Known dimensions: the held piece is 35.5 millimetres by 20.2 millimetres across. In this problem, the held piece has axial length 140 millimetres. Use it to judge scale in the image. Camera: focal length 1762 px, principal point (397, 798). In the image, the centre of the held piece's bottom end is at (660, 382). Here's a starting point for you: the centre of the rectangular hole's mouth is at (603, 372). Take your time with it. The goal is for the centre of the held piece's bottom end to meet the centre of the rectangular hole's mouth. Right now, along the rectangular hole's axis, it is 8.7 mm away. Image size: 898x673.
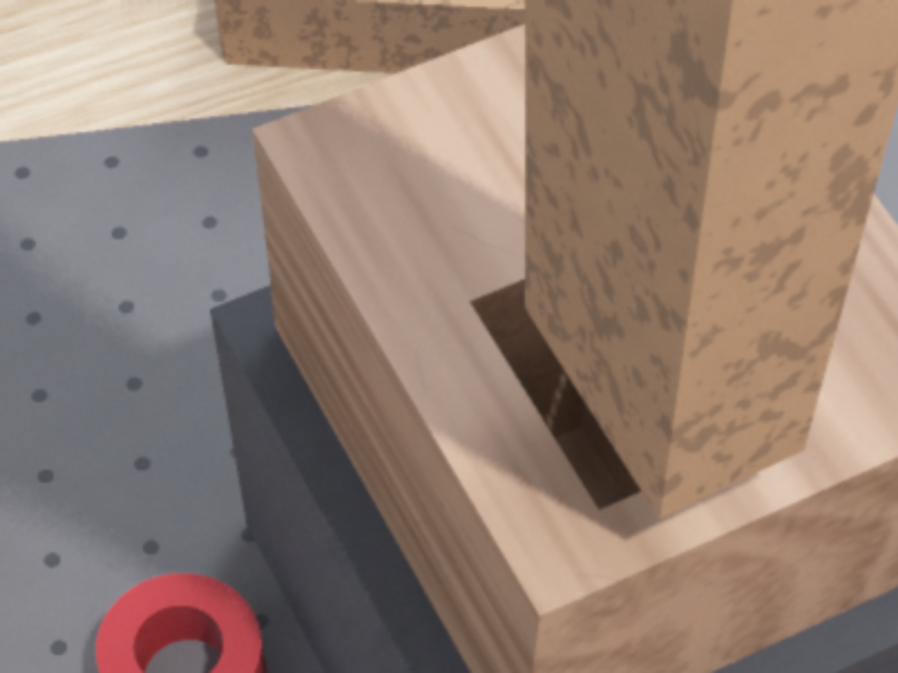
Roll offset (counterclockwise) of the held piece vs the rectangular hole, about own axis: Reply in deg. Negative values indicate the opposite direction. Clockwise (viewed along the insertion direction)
0.0
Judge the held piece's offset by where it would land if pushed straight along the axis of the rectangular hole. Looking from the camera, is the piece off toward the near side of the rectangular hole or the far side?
Near side
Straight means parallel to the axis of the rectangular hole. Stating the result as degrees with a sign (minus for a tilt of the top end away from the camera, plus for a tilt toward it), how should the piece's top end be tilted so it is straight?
-1.9°
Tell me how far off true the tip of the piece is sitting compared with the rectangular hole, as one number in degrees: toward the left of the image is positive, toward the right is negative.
-2.9°
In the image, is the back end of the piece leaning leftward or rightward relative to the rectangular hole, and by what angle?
Leftward, 2.9°
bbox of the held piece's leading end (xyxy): [537, 260, 789, 512]
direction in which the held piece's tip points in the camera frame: [0.07, 0.36, 0.93]
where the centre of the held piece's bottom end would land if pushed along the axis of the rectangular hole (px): (652, 422)
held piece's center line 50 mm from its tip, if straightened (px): (723, 84)
